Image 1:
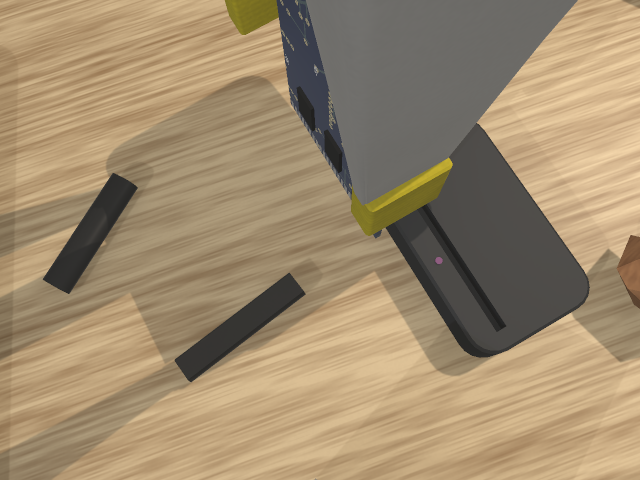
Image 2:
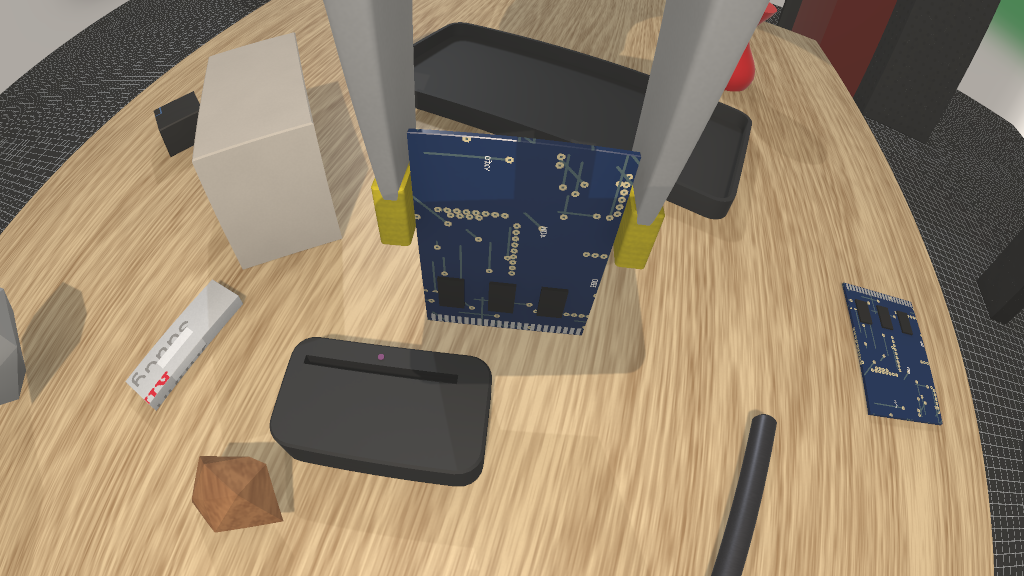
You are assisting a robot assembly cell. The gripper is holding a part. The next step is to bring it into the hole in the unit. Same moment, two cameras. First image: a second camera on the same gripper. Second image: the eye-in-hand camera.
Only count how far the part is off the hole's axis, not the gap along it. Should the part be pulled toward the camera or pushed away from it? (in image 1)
pulled

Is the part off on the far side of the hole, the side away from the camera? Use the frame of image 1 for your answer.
Yes

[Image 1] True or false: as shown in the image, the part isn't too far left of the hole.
False
